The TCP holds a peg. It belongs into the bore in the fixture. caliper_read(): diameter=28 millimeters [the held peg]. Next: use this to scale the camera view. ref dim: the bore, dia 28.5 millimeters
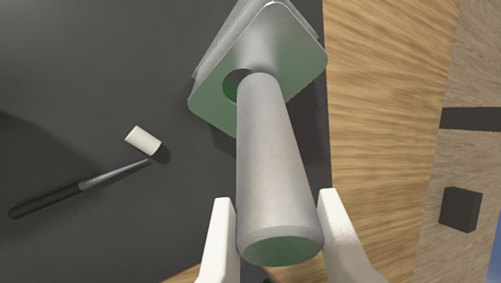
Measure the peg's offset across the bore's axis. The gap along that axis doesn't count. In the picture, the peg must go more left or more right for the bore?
More left

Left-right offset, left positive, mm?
-10 mm
